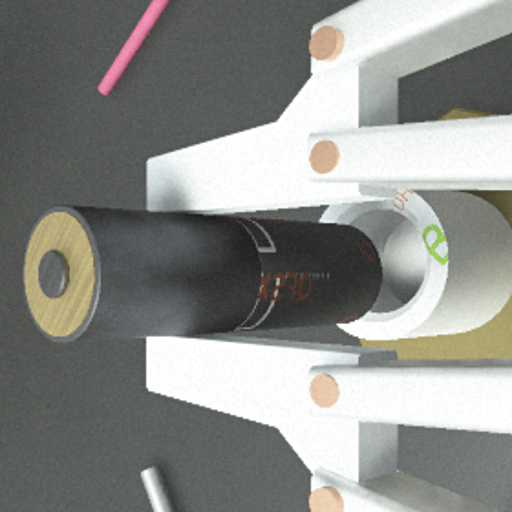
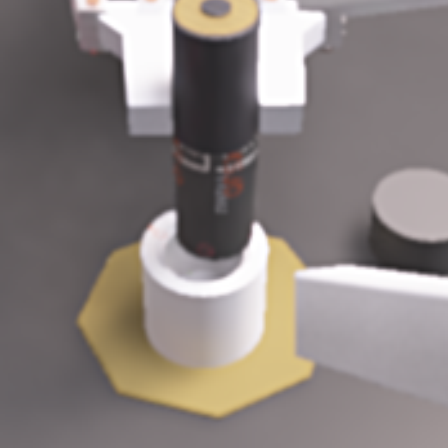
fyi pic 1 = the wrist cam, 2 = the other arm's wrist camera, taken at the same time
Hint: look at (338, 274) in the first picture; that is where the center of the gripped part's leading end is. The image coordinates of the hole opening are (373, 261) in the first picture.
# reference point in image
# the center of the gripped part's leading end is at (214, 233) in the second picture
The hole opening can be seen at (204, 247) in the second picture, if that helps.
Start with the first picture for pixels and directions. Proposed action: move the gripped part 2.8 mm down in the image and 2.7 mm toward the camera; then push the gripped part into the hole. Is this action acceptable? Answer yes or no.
No. That move goes the wrong way. Shift the gripped part 2.8 mm up in the image and 2.7 mm toward the camera. Then guide it straight in.

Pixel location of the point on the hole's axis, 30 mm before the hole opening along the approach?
(280, 259)

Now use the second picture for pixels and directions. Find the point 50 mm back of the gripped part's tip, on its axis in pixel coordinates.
(215, 81)

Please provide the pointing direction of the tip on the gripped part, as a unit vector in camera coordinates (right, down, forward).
[-0.03, 0.76, 0.65]

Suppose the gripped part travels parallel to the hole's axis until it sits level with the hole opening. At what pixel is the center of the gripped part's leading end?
(214, 255)

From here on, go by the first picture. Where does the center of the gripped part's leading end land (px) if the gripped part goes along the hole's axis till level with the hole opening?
(362, 274)

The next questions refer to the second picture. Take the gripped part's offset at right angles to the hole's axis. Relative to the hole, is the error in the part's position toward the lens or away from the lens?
Toward the lens

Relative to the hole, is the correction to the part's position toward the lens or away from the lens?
Away from the lens
